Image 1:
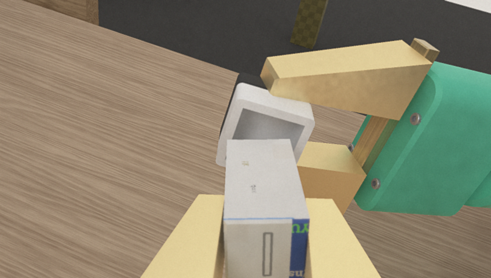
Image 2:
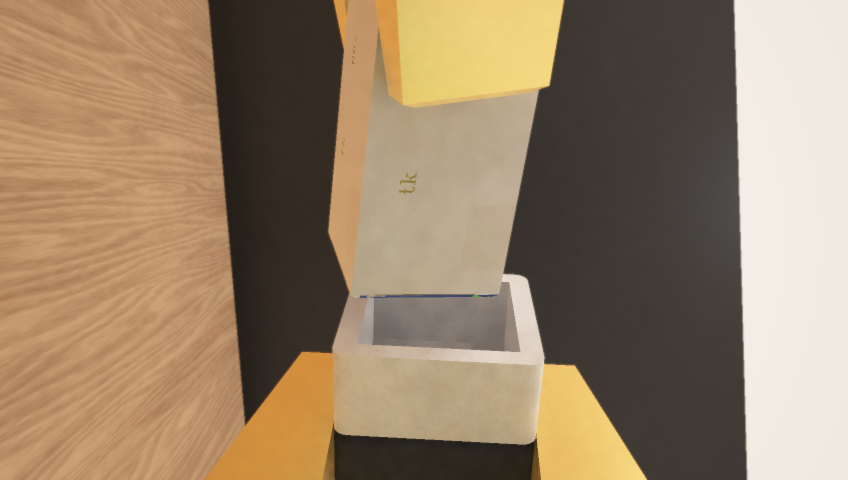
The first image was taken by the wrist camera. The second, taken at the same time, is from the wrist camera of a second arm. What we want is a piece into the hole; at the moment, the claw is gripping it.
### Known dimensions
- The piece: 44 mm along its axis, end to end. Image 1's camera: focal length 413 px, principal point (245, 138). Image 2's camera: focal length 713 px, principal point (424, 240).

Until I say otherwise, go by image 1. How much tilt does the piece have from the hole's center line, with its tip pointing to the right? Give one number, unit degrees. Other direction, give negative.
-3
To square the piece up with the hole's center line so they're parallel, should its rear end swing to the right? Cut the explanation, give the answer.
No
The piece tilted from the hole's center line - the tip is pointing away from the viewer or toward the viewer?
Away
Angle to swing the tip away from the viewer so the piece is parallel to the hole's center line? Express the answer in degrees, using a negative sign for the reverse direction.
-5
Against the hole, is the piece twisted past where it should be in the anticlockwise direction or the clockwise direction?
anticlockwise
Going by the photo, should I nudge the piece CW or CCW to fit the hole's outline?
Nudge it 18° CW.
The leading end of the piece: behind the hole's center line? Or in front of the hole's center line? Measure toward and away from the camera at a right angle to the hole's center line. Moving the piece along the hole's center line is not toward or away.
Behind
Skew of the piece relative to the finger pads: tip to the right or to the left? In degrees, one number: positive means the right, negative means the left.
-4
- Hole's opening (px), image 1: (263, 143)
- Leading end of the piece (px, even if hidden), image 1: (258, 165)
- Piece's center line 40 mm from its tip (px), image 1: (265, 244)
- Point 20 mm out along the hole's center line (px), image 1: (264, 177)
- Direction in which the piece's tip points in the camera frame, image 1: [-0.02, -0.45, 0.89]
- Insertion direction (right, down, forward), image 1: [0.03, -0.53, 0.85]
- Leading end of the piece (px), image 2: (408, 266)
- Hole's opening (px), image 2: (440, 310)
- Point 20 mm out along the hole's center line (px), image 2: (445, 183)
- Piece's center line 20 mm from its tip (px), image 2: (425, 134)
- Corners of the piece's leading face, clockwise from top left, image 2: (333, 238), (451, 240), (491, 296), (354, 298)
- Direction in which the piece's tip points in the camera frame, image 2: [-0.13, 0.91, 0.39]
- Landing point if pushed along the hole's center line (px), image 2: (406, 307)
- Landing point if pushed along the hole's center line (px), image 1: (258, 154)
